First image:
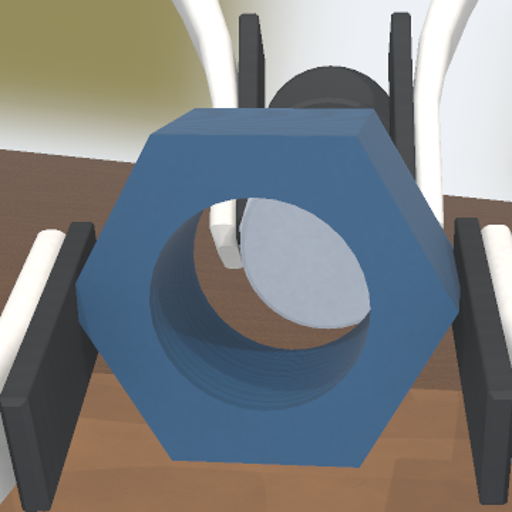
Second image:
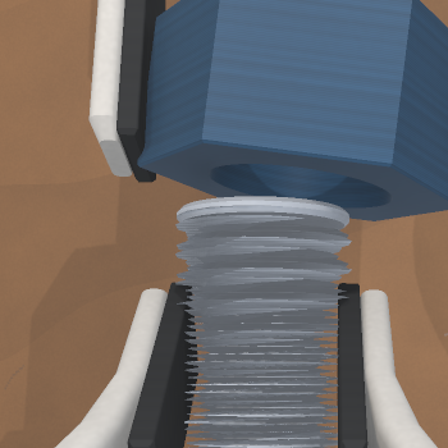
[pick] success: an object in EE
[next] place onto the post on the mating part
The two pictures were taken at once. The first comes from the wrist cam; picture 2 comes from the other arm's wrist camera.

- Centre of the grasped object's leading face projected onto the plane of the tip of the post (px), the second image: (300,212)
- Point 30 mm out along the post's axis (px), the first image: (323,337)
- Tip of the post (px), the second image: (263,211)
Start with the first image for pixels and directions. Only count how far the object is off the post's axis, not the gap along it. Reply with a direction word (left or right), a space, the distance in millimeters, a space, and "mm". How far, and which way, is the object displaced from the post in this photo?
left 4.1 mm
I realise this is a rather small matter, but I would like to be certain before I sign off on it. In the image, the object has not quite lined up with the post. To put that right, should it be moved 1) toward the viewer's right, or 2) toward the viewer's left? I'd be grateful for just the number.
1
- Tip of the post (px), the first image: (327,247)
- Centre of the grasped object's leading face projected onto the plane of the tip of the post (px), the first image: (289,251)
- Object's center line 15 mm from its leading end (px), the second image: (317,56)
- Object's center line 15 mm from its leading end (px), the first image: (262,301)
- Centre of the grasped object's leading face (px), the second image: (300,187)
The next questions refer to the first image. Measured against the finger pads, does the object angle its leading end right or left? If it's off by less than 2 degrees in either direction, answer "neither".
Right
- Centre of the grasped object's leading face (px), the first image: (288,258)
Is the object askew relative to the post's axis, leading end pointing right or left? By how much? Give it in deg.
Right, 7 degrees
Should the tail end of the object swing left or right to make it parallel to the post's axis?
Right
